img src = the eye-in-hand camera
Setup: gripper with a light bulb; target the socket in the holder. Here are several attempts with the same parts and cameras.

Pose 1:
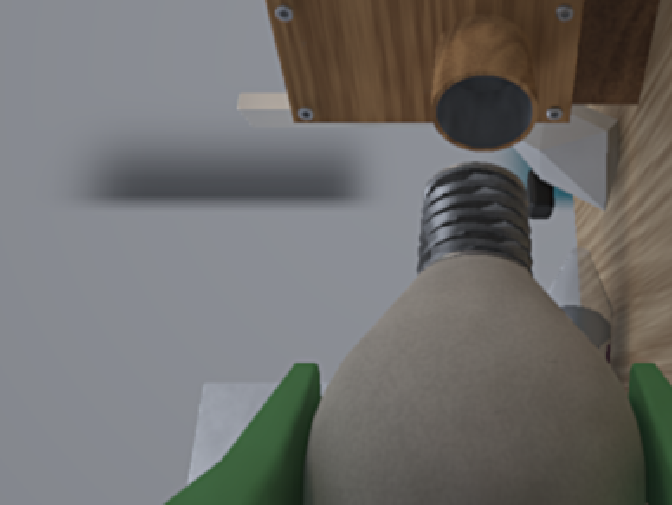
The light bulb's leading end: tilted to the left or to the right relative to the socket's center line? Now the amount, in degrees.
right, 0.2 degrees
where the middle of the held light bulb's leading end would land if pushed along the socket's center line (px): (475, 116)

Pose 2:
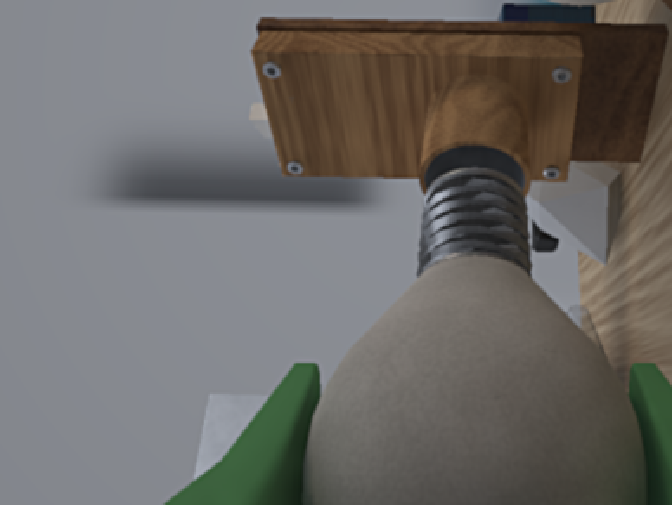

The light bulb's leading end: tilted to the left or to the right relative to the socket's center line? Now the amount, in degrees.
left, 1.7 degrees
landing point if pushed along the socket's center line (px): (476, 167)

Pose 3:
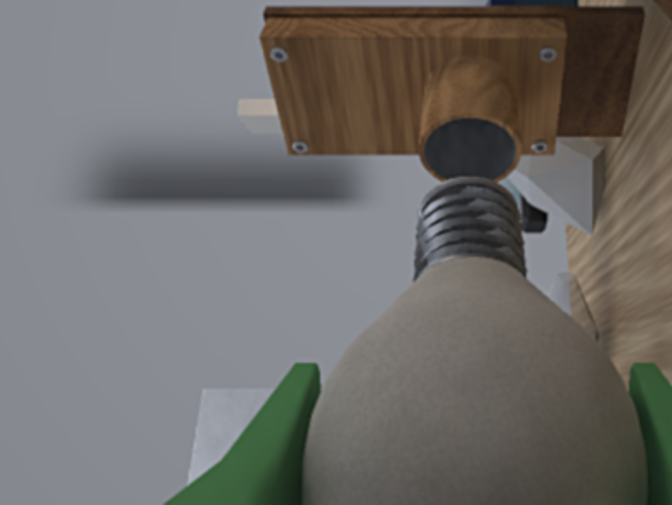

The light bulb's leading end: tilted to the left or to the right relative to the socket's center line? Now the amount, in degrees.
left, 1.4 degrees
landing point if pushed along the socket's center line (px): (469, 136)

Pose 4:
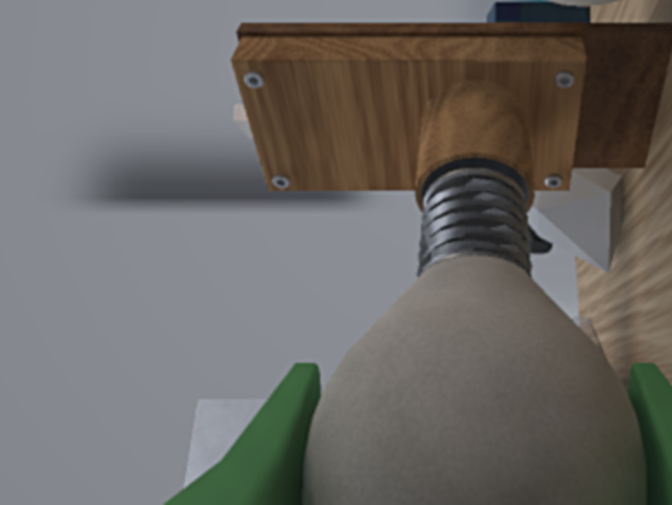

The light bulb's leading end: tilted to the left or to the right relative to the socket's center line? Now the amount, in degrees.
0.0 degrees
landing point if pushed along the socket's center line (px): (474, 197)

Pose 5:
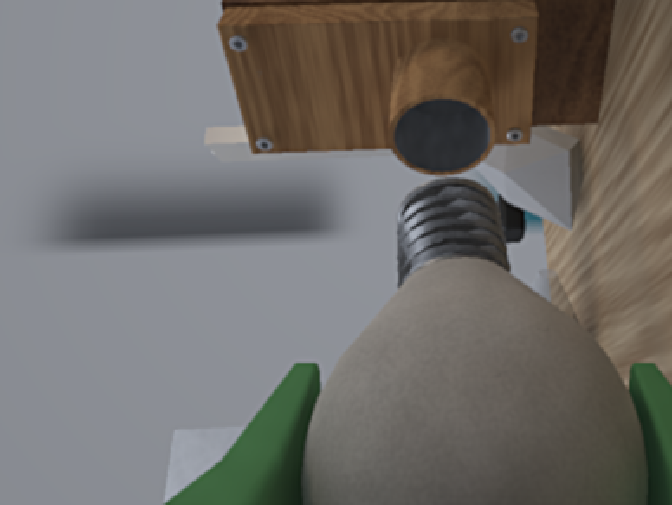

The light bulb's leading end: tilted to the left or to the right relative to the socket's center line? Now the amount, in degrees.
left, 3.4 degrees
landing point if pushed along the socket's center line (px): (446, 146)

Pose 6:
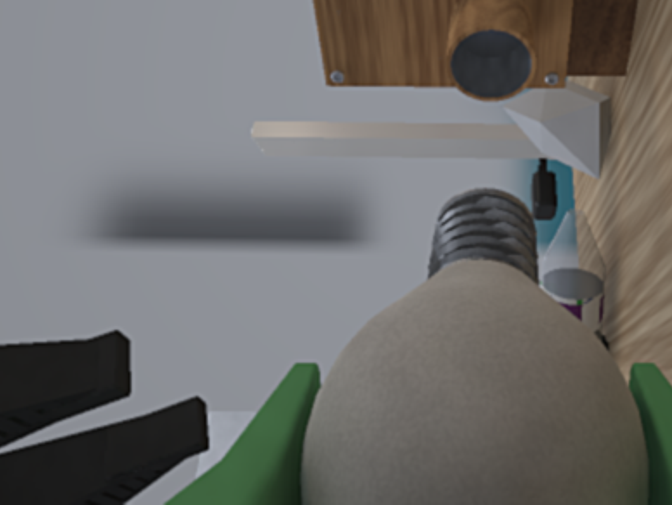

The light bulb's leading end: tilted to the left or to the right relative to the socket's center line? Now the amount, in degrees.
right, 1.6 degrees
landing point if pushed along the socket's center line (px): (486, 81)

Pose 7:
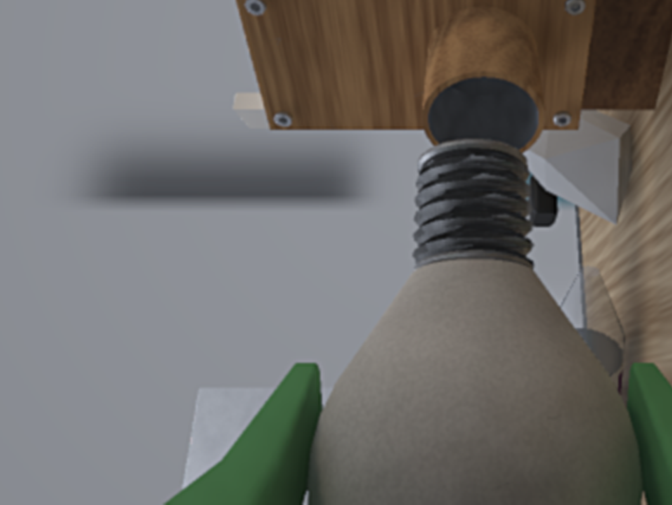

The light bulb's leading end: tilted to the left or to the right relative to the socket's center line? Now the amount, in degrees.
left, 0.3 degrees
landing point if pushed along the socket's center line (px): (472, 124)

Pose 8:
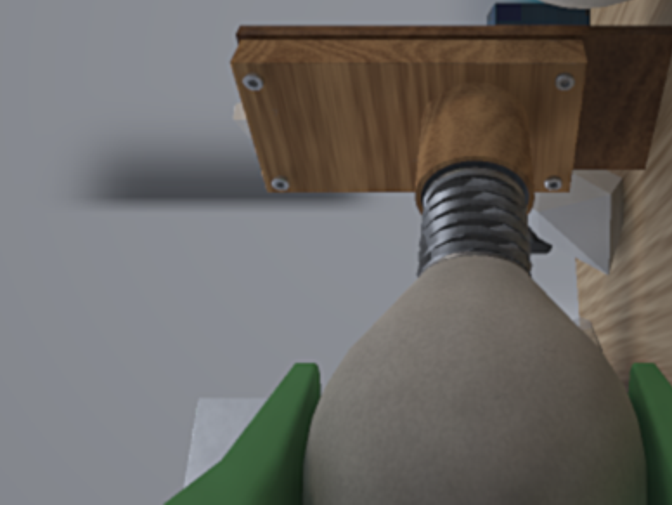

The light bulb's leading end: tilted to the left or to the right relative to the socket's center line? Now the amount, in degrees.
0.0 degrees
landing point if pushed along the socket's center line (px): (474, 199)
